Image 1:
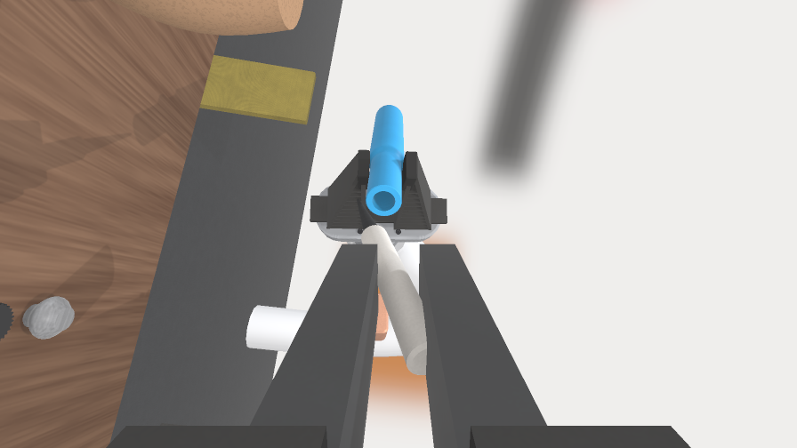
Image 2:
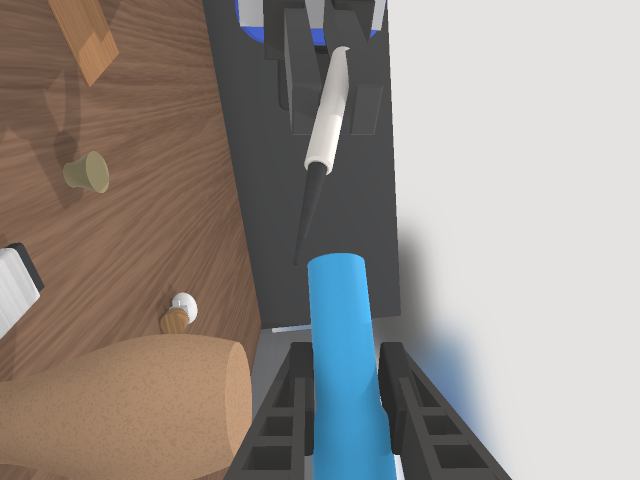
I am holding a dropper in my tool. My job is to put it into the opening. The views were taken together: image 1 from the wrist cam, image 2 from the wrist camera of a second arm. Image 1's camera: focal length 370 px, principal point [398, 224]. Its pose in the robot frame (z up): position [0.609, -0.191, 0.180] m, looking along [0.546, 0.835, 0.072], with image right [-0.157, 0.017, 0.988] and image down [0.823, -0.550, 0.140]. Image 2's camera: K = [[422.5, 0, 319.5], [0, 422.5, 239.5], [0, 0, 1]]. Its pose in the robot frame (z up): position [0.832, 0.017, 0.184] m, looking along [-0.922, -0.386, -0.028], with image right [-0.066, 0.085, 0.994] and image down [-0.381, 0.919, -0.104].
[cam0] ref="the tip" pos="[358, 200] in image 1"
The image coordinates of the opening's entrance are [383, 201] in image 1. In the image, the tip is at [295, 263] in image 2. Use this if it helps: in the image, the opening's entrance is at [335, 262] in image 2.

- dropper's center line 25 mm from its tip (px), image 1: [366, 219]
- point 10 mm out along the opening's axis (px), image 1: [383, 211]
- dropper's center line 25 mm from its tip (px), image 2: [309, 202]
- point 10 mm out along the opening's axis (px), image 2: [333, 234]
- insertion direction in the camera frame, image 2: [0.07, 0.92, -0.39]
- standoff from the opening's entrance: 0.4 mm
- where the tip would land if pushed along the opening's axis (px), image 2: [295, 265]
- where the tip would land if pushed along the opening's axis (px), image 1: [358, 199]
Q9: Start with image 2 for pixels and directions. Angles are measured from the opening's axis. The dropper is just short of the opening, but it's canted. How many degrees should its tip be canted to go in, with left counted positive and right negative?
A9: -13°
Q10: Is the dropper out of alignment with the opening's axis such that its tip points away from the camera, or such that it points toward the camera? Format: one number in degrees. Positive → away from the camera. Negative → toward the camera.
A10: -10
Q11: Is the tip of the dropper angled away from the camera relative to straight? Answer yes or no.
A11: no
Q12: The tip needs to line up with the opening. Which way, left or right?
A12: right
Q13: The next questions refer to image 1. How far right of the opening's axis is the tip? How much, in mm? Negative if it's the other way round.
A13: -12.9
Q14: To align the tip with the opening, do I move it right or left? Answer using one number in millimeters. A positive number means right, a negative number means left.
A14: 12.9
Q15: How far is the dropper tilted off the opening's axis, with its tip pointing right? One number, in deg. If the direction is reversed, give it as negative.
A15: -13
